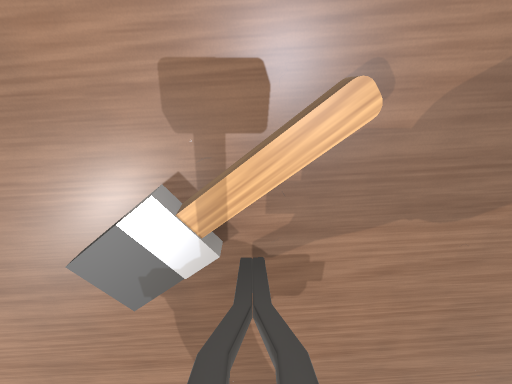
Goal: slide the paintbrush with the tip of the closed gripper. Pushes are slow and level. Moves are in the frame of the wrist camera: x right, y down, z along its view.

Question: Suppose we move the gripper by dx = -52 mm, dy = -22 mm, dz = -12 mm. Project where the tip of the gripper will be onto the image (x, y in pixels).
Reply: (151, 229)

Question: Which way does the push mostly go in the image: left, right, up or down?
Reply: left

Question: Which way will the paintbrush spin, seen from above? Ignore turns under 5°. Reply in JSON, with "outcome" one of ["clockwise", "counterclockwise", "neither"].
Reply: {"outcome": "clockwise"}
